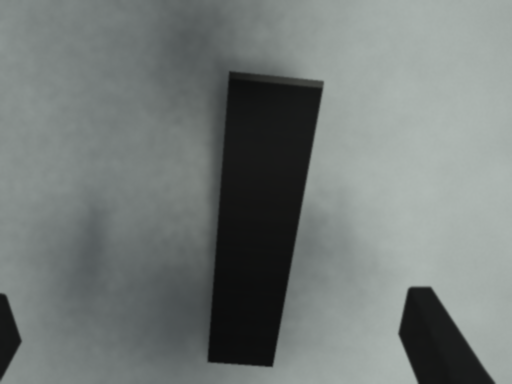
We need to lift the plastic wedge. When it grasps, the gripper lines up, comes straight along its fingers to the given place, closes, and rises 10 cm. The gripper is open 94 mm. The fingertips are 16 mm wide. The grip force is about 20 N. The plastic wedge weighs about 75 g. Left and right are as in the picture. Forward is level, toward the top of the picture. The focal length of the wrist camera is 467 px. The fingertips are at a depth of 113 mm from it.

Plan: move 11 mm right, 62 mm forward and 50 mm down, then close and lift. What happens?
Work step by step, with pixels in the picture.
Open fingertips: [104, 71] and [392, 71]
Their height above the table: 30 mm
Way in: clear.
The fingers overlap it by 18 mm from their tips.
Width at the pads: 27 mm
Once gripped, the pads press on it head-on.
Weight: about 75 g
Center of mass: [258, 195]
The pads can hold that.
Answer: It's held firmly, and lifts cleanly.
